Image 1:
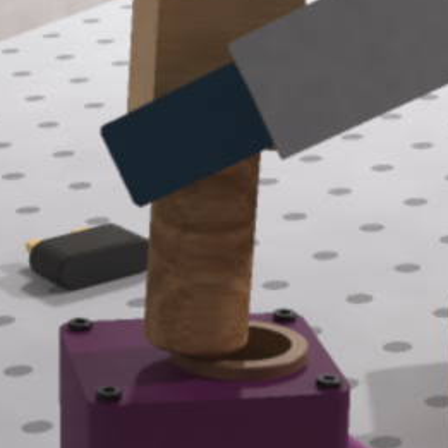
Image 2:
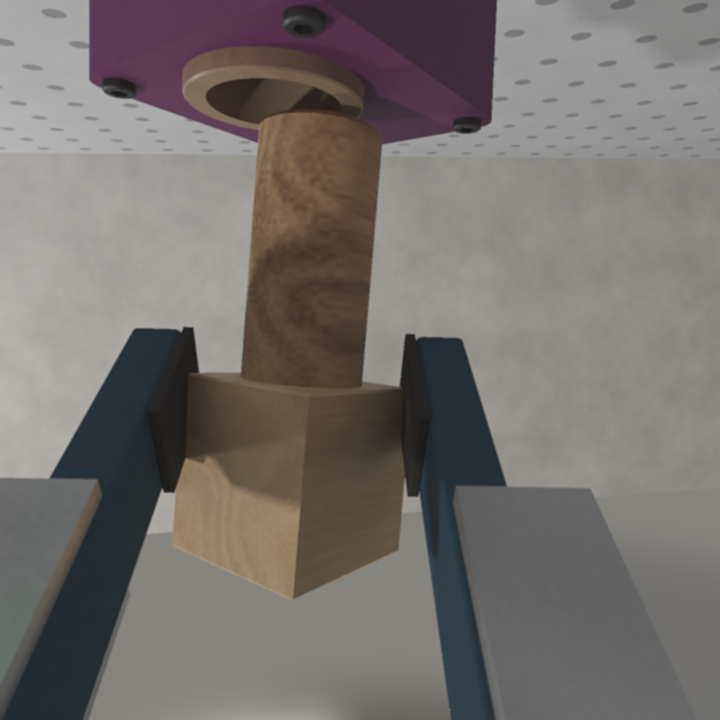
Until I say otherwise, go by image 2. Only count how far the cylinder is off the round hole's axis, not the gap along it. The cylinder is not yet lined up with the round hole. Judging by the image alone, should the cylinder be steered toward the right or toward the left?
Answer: Toward the left

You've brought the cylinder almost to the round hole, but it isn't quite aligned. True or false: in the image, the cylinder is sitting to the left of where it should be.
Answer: False

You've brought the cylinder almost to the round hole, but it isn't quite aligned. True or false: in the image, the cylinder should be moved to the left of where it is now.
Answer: True

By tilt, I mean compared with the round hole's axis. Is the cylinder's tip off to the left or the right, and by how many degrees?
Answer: The right, 3°

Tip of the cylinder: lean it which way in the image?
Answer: Left

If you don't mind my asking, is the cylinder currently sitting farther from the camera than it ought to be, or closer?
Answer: farther

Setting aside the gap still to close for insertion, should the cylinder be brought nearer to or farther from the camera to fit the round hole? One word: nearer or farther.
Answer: nearer
